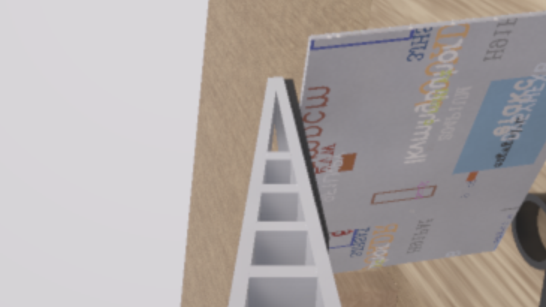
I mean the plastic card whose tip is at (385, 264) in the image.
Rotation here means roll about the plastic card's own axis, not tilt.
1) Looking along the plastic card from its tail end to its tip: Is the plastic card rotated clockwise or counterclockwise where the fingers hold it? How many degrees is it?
8° counterclockwise
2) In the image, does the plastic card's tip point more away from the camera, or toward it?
away
